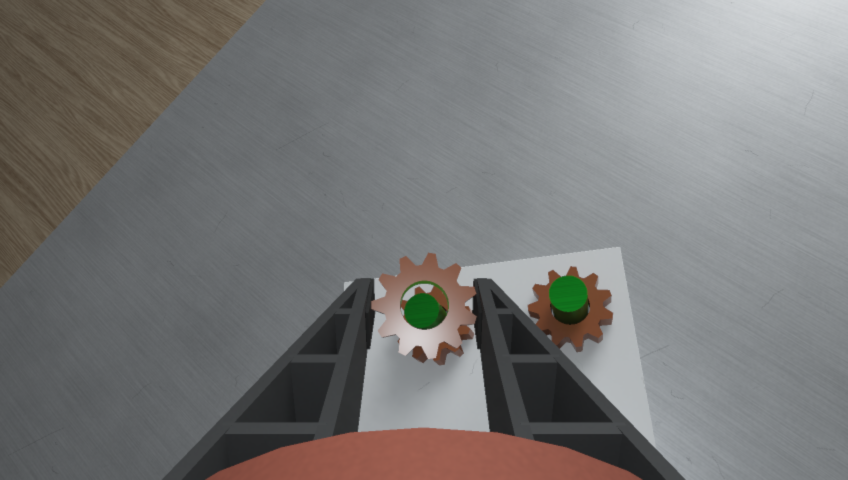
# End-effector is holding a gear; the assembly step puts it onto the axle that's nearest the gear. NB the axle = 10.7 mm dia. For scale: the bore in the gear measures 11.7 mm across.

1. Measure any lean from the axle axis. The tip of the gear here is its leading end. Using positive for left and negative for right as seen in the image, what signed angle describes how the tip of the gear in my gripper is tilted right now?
14.2°
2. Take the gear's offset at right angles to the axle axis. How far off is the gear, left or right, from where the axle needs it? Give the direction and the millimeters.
8.2 mm right
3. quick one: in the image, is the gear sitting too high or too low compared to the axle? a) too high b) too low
b
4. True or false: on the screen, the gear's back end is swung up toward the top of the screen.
False
